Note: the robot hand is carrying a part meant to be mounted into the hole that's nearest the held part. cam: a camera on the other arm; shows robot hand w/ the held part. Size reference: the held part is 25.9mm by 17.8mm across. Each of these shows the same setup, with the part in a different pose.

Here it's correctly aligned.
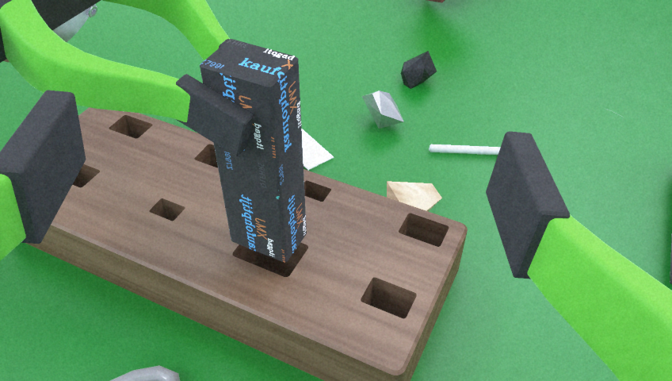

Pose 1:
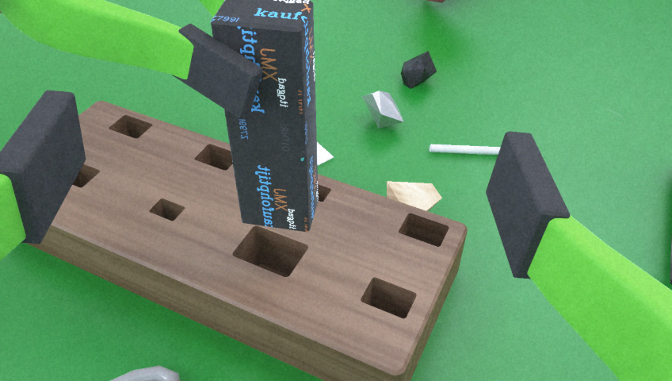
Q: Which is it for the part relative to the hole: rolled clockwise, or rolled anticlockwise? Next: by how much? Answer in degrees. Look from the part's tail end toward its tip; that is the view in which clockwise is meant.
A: 16° anticlockwise

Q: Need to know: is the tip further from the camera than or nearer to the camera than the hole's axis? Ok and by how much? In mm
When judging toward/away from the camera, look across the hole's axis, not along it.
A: 4 mm nearer

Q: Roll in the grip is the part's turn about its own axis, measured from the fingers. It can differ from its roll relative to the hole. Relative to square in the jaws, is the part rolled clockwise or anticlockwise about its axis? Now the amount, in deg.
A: 16° anticlockwise

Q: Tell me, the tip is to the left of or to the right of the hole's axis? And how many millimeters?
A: 5 mm right

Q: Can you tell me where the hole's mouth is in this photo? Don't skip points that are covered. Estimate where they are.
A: (270, 250)

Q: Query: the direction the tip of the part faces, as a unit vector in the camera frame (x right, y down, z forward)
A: [0.00, 0.72, 0.69]

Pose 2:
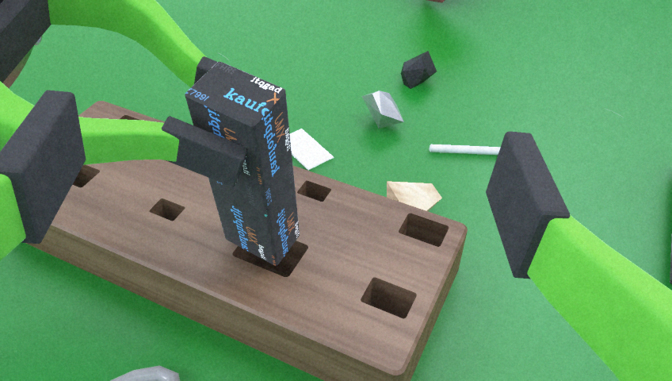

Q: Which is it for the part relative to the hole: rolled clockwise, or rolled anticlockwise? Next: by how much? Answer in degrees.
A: 4° clockwise

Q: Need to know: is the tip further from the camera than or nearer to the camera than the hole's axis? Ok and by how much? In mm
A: 4 mm further

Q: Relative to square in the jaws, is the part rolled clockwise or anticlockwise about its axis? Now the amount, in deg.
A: 16° clockwise

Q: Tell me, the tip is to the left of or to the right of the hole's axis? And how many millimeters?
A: 3 mm left

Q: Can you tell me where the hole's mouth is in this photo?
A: (270, 250)

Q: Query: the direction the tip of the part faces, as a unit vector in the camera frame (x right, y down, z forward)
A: [0.01, 0.60, 0.80]

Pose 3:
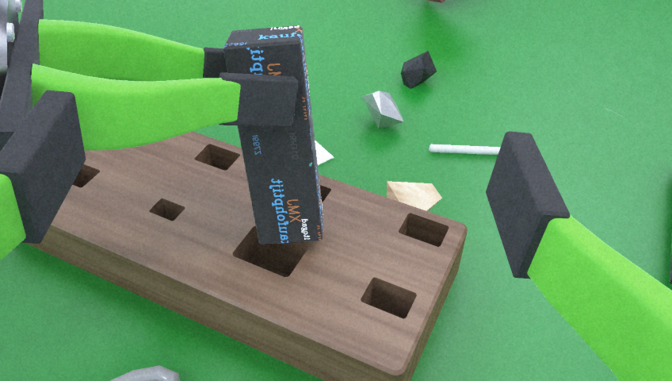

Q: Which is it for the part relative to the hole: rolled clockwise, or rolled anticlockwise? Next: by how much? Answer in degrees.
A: 26° anticlockwise

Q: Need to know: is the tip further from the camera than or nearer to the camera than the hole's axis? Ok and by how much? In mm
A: 6 mm further

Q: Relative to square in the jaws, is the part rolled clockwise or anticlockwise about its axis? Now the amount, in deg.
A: 21° clockwise

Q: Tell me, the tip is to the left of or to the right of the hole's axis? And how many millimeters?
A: 10 mm right

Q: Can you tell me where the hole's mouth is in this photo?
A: (270, 250)

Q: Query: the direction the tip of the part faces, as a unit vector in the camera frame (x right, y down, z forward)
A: [0.08, 0.84, 0.53]

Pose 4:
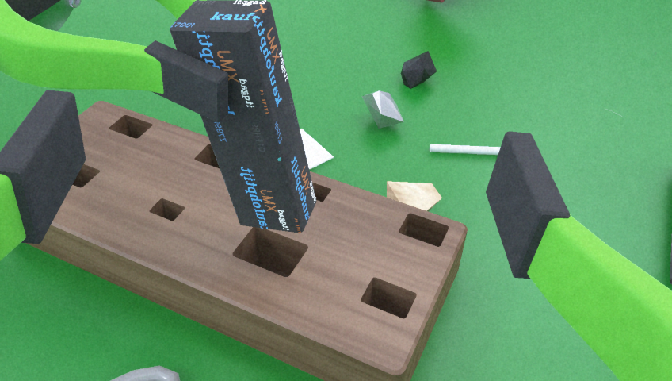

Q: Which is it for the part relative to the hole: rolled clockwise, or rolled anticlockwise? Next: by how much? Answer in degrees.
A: 9° anticlockwise

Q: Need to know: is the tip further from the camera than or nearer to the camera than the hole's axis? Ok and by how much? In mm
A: 3 mm nearer

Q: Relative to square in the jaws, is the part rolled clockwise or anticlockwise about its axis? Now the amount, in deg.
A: 9° anticlockwise

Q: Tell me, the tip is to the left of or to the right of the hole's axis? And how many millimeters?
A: 5 mm right

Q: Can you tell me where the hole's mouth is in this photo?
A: (270, 250)

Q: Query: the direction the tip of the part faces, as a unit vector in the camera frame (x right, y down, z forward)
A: [0.15, 0.73, 0.67]

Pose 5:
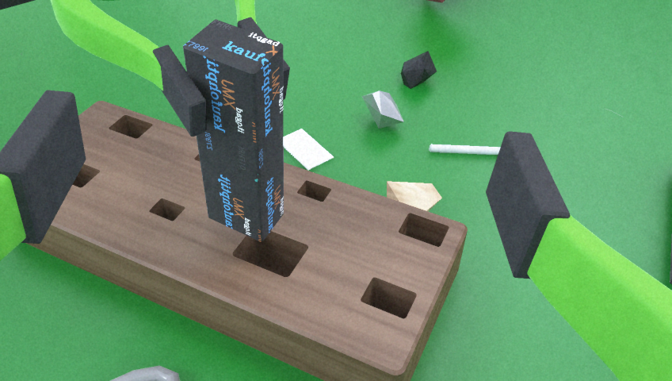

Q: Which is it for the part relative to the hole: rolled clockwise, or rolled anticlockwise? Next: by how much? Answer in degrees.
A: 1° clockwise

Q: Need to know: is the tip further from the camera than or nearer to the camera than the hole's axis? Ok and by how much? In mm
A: 9 mm further

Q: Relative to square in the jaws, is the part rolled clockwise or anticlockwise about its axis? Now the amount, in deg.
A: 28° anticlockwise

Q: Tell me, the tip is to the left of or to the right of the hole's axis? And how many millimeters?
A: 8 mm left

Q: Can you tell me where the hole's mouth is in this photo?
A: (270, 250)

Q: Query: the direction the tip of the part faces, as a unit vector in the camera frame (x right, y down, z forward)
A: [-0.06, 0.67, 0.74]

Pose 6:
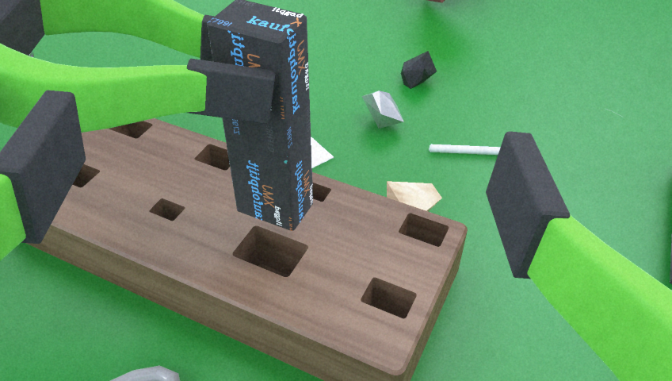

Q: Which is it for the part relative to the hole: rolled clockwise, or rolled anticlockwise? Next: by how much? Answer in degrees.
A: 1° anticlockwise

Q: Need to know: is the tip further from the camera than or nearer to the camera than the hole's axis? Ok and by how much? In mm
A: 6 mm further

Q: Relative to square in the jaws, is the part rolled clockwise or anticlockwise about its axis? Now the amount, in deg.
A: 27° clockwise

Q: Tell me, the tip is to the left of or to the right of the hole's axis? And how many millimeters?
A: 4 mm right

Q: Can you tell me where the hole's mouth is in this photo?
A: (270, 250)

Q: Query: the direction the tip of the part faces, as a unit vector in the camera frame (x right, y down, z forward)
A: [0.00, 0.72, 0.69]

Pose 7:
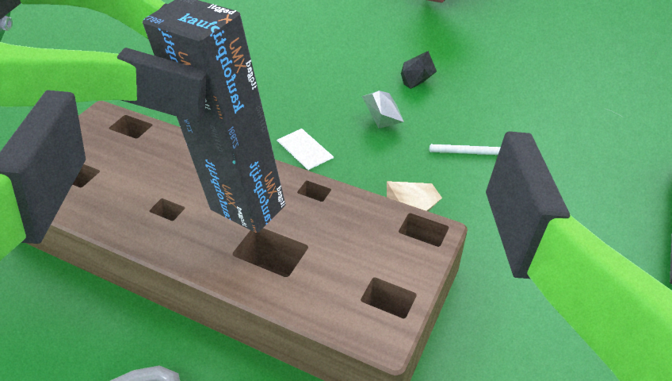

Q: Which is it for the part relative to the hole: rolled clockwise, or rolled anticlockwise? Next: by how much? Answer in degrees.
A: 10° clockwise

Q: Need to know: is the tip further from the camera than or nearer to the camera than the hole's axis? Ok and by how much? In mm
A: 5 mm further

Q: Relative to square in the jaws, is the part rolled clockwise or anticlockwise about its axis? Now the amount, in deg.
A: 25° clockwise

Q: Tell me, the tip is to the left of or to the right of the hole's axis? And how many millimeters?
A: 7 mm left

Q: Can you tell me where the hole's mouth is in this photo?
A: (270, 250)

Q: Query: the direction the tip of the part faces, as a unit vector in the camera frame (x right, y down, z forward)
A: [0.11, 0.72, 0.69]
